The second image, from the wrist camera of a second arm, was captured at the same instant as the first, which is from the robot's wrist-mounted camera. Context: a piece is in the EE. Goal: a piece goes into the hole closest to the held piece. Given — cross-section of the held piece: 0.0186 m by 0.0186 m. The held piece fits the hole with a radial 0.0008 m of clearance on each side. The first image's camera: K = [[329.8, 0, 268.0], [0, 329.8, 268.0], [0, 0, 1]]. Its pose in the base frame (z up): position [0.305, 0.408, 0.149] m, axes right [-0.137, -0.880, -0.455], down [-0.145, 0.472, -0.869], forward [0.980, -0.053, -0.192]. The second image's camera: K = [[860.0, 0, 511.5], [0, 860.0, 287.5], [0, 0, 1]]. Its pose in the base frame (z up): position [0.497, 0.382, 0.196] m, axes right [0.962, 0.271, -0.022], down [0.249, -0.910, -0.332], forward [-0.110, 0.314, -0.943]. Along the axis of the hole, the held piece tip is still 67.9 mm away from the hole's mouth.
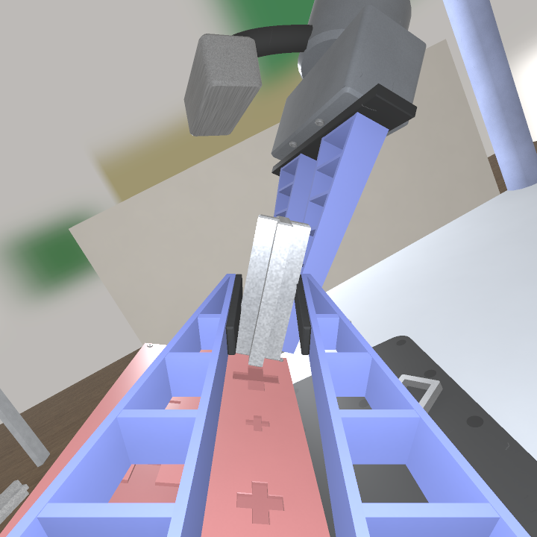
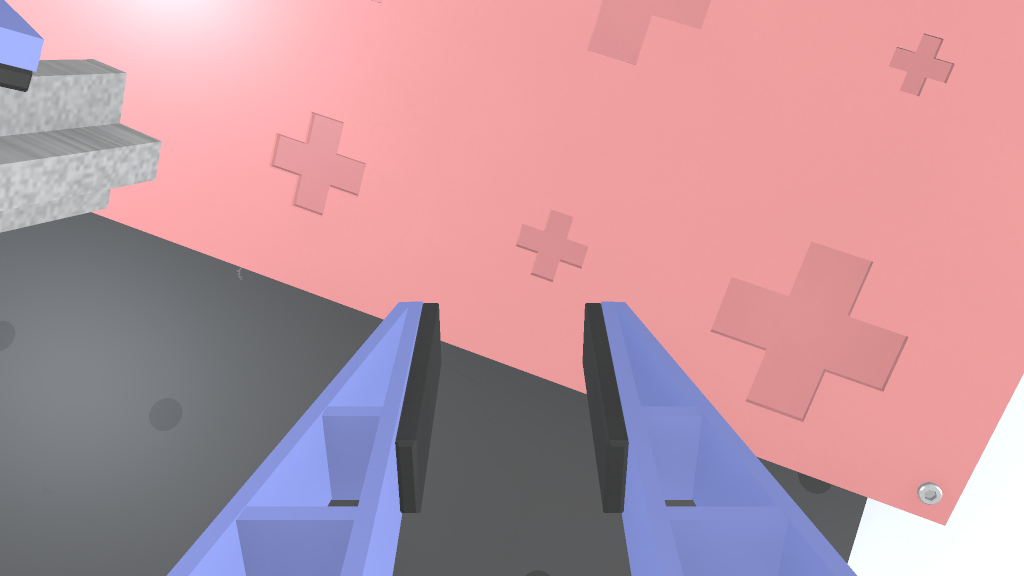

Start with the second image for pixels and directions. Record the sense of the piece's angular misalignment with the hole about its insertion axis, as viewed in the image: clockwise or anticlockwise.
clockwise

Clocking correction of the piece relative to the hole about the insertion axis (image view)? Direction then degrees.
CCW 2.1 deg

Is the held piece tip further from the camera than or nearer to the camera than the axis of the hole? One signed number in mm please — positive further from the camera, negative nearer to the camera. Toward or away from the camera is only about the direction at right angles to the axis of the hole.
-4.5

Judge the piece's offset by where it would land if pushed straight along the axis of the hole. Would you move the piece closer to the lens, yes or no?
No

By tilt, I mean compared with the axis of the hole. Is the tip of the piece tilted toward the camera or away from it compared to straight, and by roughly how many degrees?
Toward the camera, 6.1°
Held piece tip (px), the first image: (255, 354)
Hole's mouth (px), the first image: (260, 501)
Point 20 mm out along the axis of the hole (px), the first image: (267, 461)
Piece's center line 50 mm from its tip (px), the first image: (282, 230)
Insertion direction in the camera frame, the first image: [-0.14, 0.97, 0.18]
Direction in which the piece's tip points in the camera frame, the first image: [-0.20, 0.94, 0.26]
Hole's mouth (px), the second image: (316, 165)
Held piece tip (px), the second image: (104, 135)
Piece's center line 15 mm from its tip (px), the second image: (6, 147)
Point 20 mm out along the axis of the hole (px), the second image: (270, 176)
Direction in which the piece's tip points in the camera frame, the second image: [0.32, -0.26, 0.91]
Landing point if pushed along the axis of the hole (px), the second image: (325, 111)
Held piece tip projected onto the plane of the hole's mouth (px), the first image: (234, 500)

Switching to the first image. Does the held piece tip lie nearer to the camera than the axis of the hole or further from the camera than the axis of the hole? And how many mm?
Nearer, 2.0 mm

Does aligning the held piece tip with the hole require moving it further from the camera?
Yes

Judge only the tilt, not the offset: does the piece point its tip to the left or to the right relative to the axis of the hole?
Left
